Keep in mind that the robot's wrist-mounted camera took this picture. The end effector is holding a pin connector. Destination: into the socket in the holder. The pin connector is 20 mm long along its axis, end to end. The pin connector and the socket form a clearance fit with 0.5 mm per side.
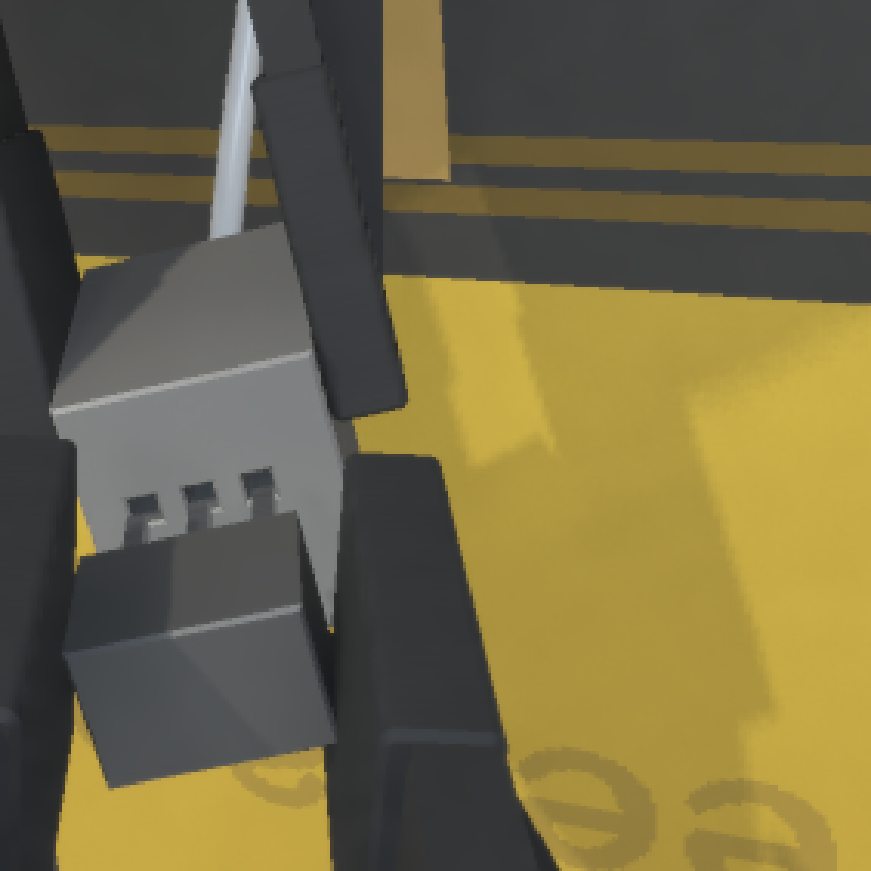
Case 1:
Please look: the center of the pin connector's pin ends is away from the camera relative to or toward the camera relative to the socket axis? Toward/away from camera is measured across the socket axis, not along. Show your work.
Tip at (209, 537), socket at (209, 524)
Gap along the axis ≈ 10.6 mm
Pushed straight in, it lands at (211, 469)
Its miss has a component of 54.8 px toward the camera
Scale that way ≈ 10.29 px/mm
Offset = 54.8 / 10.29 = 5.3 mm
Answer: Toward
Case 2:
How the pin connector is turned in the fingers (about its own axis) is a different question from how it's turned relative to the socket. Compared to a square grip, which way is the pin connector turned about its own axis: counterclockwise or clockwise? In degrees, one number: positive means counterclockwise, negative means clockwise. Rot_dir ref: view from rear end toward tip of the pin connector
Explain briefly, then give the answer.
Across its tip, its midline runs from (137, 552) to (281, 521)
Square in the fingers, that would run from (134, 533) to (283, 540)
So it's rolled about 17° counterclockwise
Answer: 17
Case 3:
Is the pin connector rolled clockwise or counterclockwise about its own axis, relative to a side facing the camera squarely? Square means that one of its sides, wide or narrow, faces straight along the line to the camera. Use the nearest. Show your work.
Across its tip, its midline runs from (137, 552) to (281, 521)
Square to the camera, that would run from (134, 533) to (283, 540)
So it's rolled about 17° counterclockwise
Answer: Counterclockwise
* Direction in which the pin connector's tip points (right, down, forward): [0.03, -0.32, 0.95]
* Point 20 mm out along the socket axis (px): (203, 668)
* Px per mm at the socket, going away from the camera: 10.2
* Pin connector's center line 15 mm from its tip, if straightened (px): (204, 654)
